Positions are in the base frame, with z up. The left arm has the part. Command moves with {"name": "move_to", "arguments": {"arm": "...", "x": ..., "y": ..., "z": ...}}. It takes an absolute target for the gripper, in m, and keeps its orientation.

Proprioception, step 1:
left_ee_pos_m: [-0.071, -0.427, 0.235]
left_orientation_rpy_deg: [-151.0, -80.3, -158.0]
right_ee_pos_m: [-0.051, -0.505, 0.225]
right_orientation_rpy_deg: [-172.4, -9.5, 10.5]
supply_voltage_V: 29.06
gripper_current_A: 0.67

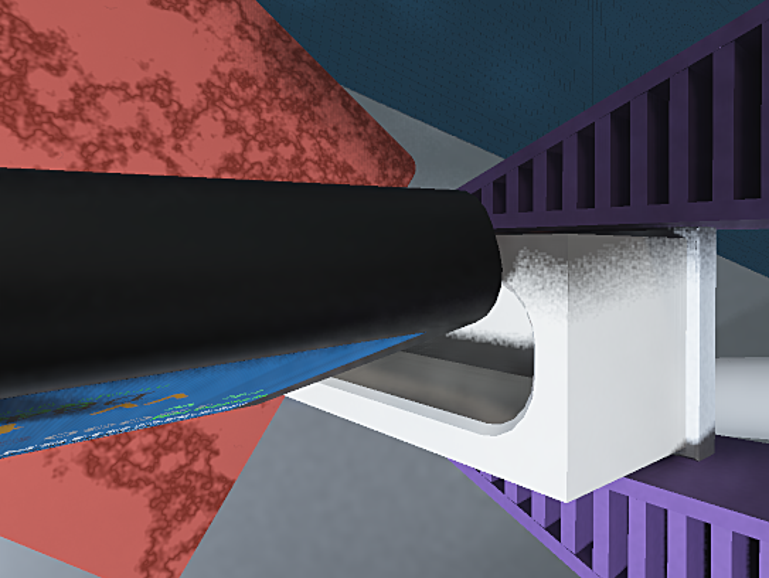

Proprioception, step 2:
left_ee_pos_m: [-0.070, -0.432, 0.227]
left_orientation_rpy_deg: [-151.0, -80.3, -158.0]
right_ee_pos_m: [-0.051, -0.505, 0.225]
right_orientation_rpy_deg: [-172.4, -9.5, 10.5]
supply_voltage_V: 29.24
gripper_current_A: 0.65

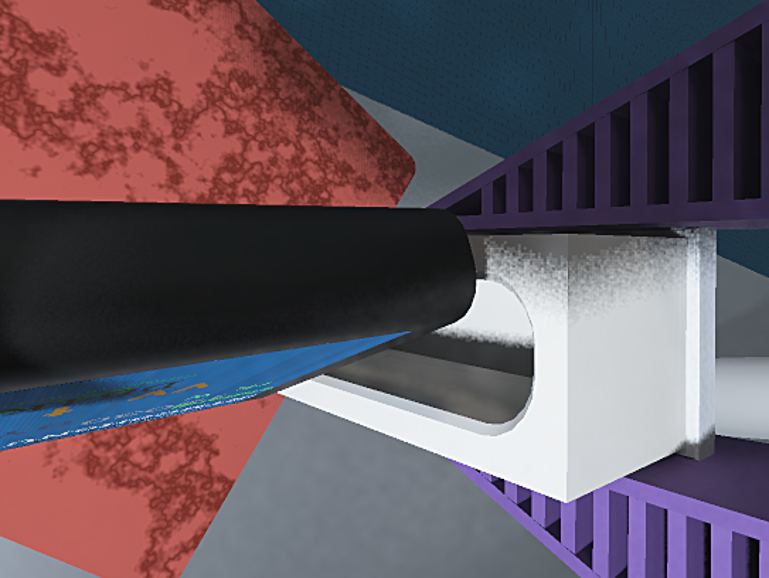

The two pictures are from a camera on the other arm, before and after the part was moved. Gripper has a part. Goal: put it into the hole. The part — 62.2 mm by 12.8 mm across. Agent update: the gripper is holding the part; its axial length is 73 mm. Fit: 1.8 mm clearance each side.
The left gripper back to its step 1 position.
{"name": "move_to", "arguments": {"arm": "left", "x": -0.071, "y": -0.427, "z": 0.235}}
